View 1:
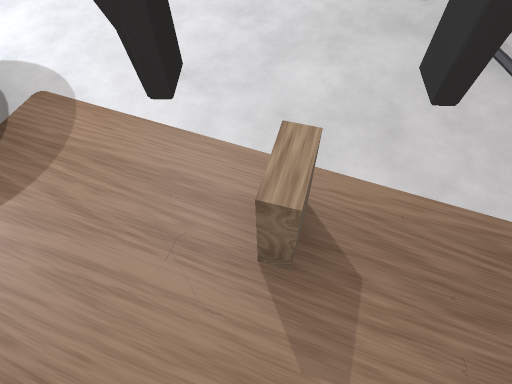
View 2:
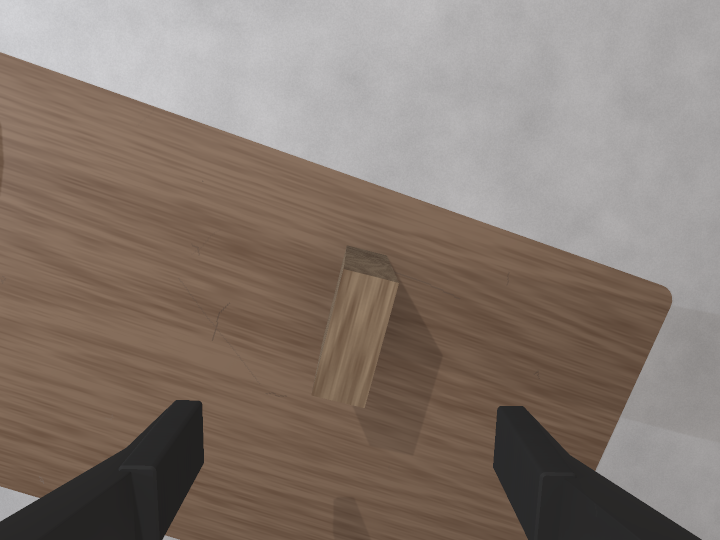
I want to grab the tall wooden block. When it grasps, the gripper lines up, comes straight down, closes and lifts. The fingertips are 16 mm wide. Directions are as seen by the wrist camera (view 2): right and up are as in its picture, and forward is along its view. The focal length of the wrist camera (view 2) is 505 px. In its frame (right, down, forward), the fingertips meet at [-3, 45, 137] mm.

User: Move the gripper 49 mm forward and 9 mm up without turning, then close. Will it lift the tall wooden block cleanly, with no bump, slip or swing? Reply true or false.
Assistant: false
